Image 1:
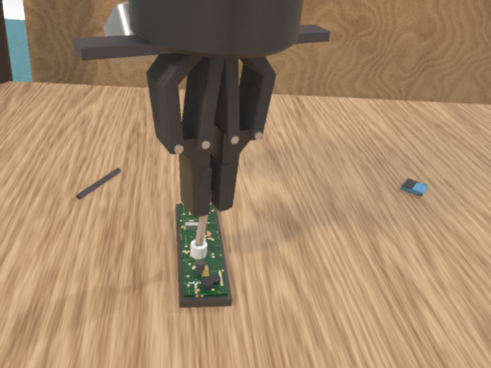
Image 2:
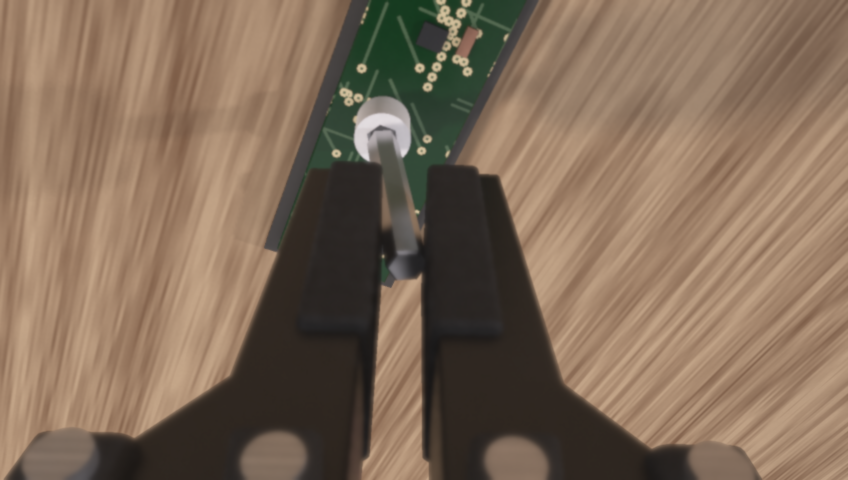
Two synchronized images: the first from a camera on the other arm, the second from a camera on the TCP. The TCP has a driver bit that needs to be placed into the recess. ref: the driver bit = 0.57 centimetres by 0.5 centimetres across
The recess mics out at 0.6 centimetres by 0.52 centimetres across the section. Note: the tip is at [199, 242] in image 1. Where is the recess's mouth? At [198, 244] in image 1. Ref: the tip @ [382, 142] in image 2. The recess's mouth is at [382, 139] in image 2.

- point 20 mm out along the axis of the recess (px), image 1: [200, 217]
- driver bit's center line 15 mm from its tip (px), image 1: [202, 222]
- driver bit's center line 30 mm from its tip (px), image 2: [401, 238]
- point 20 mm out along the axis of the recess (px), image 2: [379, 196]
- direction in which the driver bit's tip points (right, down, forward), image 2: [-0.14, -0.57, 0.81]
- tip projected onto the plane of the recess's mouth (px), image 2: [382, 139]
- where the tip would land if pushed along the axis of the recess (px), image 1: [198, 244]
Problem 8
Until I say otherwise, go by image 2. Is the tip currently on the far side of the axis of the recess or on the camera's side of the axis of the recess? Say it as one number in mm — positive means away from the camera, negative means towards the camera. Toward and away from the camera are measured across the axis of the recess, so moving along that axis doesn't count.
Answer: 0
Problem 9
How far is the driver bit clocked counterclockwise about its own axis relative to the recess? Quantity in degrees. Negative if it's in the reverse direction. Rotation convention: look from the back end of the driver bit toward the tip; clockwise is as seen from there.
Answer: 21
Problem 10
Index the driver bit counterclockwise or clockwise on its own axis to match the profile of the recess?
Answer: clockwise
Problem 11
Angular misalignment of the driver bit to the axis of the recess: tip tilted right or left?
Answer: left
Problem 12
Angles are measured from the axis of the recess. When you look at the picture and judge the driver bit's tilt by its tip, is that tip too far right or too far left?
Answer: The tip is too far left.
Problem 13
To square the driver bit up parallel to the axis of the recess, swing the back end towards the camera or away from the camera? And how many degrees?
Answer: 0°
